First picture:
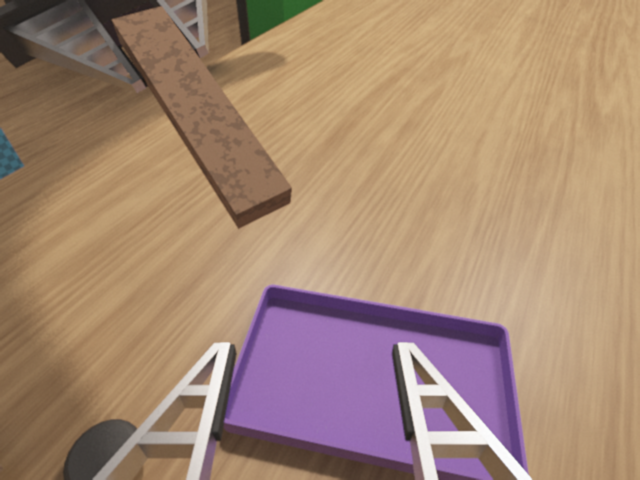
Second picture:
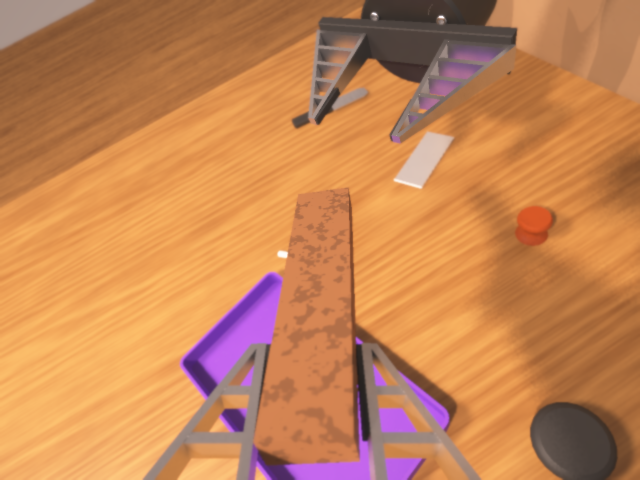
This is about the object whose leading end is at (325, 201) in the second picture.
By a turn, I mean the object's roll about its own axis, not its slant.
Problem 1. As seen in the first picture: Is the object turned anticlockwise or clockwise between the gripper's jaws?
Clockwise
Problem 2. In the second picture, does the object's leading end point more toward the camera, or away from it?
Away
